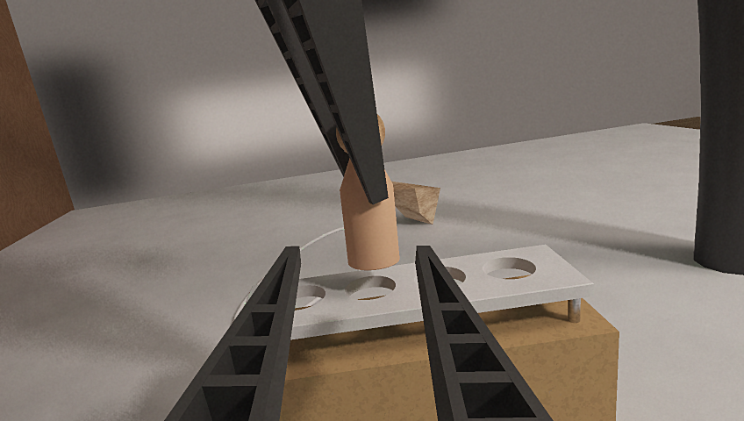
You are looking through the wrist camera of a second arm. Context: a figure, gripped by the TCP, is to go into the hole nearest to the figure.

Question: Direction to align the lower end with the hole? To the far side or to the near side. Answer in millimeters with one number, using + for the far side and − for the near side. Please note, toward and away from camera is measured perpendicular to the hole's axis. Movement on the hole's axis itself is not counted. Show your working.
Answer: Lower end at [374, 261], hole at [370, 287]
Gap along the axis ≈ 11.9 mm
Pushed straight in, it lands at [377, 285]
Its miss has a component of 0.9 px to the far side
Scale that way ≈ 0.99 px/mm
Offset = 0.9 / 0.99 = 0.9 mm
Final answer: -0.9

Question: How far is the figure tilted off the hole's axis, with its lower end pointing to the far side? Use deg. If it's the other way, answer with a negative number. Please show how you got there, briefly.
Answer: Lower end at [374, 261]
20 mm back along its center line: [369, 218]
If it were straight, that would be at [368, 219]
The difference has a component of 1.1 px to the far side
At about 0.7 px/mm, that's 1.1 / 0.7 = 1.6 mm
Its upper end leans asin(1.6 / 20) = 5° that way, so its lower end points to the near side
Final answer: -5

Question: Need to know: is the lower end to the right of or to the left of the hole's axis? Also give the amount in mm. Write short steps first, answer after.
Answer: Lower end at [374, 261], hole at [370, 287]
Gap along the axis ≈ 11.9 mm
Pushed straight in, it lands at [377, 285]
Its miss has a component of 7.2 px right
Scale that way ≈ 2.19 px/mm
Offset = 7.2 / 2.19 = 3.3 mm
Final answer: Right, 3.3 mm

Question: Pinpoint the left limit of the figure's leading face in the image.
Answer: [349, 264]

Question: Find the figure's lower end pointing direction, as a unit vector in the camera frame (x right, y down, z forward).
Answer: [0.10, 0.97, 0.21]
